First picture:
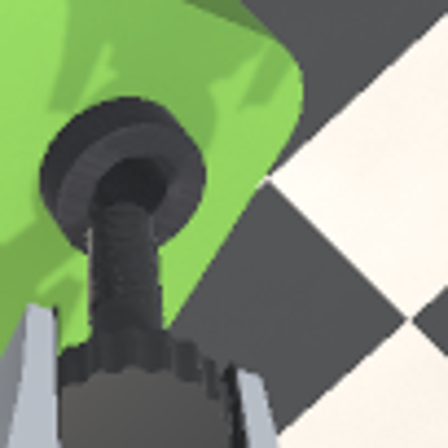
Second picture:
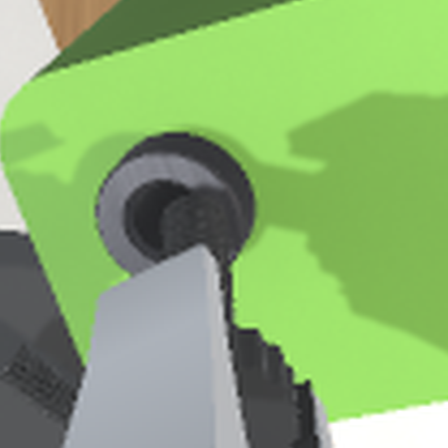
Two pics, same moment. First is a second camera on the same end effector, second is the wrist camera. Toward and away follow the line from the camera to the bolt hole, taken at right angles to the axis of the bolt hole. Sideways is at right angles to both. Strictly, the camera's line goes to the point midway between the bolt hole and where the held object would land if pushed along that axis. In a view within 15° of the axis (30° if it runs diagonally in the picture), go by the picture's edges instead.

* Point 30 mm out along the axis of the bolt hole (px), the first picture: [250, 355]
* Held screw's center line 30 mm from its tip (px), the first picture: [131, 409]
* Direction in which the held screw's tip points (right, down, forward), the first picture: [0.00, -0.57, 0.82]
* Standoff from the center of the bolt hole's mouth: 1.4 mm
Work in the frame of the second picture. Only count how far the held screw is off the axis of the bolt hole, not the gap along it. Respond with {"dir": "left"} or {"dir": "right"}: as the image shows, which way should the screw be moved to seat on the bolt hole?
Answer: {"dir": "left"}
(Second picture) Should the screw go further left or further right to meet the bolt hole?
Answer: left
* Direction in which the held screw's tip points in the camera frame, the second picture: [0.00, -0.57, 0.82]
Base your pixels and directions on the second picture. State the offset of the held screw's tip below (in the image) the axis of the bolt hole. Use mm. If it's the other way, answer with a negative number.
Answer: -1.4
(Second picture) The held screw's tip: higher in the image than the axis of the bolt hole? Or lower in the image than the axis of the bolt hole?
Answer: Higher
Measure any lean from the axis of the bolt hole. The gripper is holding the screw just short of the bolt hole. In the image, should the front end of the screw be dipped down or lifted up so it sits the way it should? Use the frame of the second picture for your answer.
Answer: down
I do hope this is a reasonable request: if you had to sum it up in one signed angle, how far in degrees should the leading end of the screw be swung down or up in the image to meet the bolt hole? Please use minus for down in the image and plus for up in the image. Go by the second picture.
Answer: -12°
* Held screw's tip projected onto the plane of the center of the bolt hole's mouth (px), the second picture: [197, 215]
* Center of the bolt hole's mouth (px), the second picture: [167, 223]
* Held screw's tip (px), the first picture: [121, 230]
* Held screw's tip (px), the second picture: [194, 220]
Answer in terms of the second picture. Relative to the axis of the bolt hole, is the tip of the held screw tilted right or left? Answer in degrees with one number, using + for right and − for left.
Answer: -16
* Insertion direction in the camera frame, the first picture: [-0.35, -0.53, 0.77]
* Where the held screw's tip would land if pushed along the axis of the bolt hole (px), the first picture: [117, 223]
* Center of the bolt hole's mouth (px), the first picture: [134, 195]
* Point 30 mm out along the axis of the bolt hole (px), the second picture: [85, 339]
